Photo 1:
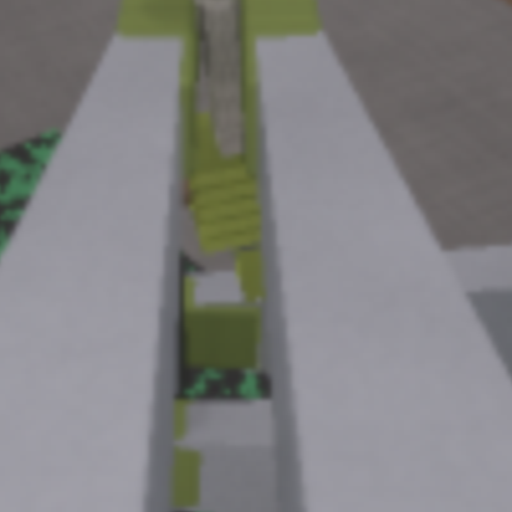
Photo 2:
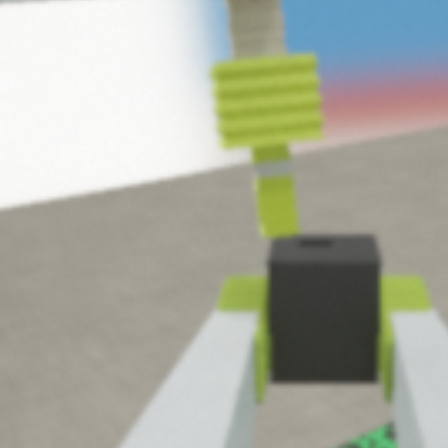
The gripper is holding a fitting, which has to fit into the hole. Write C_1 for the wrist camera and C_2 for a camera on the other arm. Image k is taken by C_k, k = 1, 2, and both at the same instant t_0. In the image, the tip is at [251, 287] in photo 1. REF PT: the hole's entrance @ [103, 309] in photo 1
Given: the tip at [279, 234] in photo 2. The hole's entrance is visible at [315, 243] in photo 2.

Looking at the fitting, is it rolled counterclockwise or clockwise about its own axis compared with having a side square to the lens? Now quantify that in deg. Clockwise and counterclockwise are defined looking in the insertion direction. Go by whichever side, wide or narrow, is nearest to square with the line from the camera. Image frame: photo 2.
Hard to tell from this view: somewhere between 17° clockwise and 27° counterclockwise. I'd look again from closer, or from another side.

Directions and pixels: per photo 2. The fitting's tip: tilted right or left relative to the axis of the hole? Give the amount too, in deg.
6° right

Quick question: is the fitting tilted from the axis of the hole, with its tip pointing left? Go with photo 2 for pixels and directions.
no

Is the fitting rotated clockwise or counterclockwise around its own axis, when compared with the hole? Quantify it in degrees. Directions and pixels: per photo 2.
Can't tell exactly from this view: probably between 13° clockwise and 19° counterclockwise. I'd look again from closer, or from another side.

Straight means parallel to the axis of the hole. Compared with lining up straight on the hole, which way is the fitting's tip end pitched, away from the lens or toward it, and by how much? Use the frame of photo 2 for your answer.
Toward the lens, 5°

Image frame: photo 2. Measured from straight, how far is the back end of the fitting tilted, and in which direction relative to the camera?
5°, away from the camera

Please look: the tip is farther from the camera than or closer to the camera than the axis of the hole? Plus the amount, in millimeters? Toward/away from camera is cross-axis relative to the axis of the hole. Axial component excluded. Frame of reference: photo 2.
20.7 mm closer

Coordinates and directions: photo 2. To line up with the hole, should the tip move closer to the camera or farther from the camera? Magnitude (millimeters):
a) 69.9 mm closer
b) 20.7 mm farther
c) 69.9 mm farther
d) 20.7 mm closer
b

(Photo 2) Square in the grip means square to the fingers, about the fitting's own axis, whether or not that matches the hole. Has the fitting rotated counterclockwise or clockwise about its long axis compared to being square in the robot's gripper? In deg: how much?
Unclear from this view: somewhere between 2° clockwise and 30° counterclockwise. I'd look again from closer, or from another side.
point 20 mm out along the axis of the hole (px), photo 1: [93, 186]
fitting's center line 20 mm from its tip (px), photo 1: [236, 166]
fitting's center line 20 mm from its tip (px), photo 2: [263, 93]
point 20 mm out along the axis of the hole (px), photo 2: [315, 126]
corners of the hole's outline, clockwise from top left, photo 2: [298, 240], [333, 240], [333, 246], [298, 246]
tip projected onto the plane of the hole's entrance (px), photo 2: [280, 281]
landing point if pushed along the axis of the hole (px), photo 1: [252, 331]
